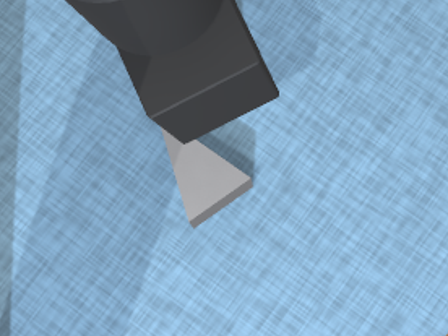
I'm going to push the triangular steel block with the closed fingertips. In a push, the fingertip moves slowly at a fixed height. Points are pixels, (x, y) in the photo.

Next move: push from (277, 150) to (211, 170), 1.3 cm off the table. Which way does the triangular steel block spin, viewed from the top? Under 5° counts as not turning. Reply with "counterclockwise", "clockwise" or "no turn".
clockwise
